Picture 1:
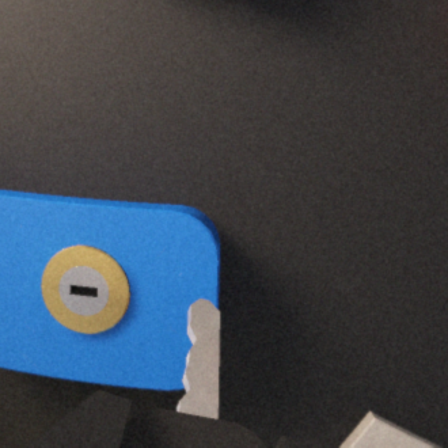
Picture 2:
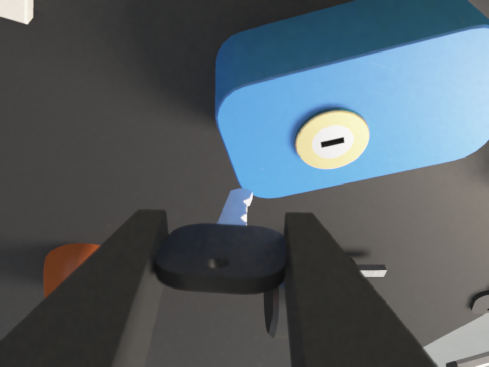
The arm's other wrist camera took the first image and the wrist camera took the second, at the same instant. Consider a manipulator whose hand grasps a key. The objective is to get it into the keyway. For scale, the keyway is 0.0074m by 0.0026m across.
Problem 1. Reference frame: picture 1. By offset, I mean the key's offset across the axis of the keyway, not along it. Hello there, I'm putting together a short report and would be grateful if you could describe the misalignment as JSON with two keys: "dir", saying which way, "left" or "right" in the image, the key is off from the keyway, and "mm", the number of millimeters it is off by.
{"dir": "right", "mm": 30}
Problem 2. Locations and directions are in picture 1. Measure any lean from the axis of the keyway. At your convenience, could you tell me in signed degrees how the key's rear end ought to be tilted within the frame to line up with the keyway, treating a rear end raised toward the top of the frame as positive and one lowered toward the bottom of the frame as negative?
+30°
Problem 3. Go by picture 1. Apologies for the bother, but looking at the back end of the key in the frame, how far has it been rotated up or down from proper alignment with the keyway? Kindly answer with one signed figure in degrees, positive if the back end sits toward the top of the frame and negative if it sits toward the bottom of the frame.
-30°
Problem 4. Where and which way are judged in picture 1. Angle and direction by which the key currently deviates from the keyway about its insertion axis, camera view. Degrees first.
15° clockwise
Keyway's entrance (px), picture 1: [83, 291]
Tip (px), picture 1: [203, 302]
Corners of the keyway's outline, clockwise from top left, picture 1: [69, 284], [98, 287], [97, 297], [69, 294]
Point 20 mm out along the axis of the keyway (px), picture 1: [60, 308]
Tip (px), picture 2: [243, 191]
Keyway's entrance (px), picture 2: [332, 142]
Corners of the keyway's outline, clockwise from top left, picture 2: [320, 141], [344, 136], [344, 142], [321, 148]
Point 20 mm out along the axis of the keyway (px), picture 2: [346, 186]
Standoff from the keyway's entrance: 11 mm
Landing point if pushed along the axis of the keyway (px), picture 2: [241, 167]
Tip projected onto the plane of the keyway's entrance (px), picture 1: [204, 292]
